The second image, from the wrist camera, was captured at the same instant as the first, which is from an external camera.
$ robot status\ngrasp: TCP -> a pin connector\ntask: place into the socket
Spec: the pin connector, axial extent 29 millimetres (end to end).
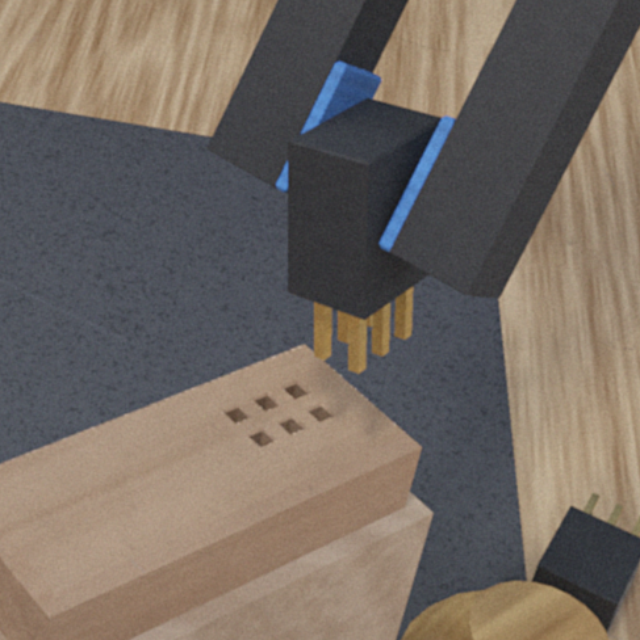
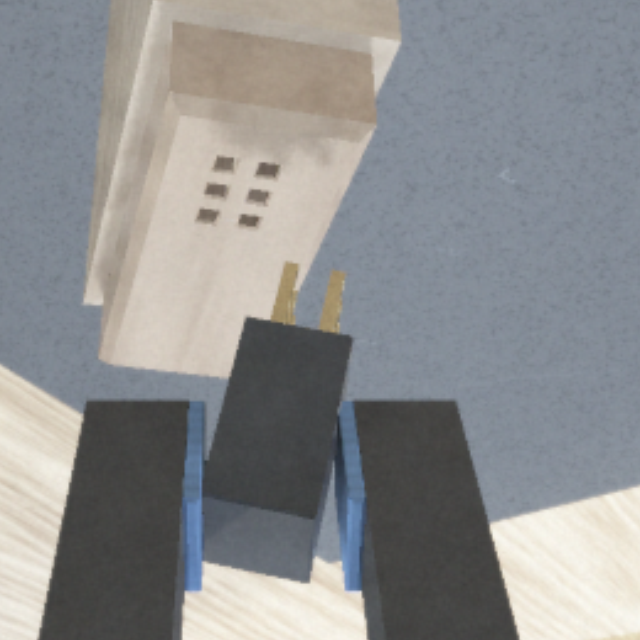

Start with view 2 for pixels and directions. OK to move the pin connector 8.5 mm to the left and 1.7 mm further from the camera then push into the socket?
No. Swing the pin connector's tail end 12° to the right, pivoting on its tip. Twist it 13° clockwise, as seen from its tail end. Then make that move, and guide it straight in.
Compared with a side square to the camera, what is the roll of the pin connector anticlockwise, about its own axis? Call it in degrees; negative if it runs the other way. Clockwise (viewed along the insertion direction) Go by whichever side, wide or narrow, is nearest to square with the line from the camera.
5
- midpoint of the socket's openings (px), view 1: [279, 412]
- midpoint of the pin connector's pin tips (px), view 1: [363, 345]
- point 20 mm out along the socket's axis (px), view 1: [305, 292]
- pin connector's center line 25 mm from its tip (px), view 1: [367, 163]
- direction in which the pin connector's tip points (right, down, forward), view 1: [0.04, 0.91, 0.41]
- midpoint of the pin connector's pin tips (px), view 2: [313, 297]
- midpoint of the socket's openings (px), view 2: [237, 194]
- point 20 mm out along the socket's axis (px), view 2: [235, 338]
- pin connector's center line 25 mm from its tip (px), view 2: [265, 500]
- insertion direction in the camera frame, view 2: [0.00, -0.81, 0.58]
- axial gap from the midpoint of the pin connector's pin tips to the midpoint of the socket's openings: 15.8 mm
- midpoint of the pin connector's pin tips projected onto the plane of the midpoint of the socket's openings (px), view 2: [309, 185]
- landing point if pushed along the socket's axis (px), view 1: [339, 440]
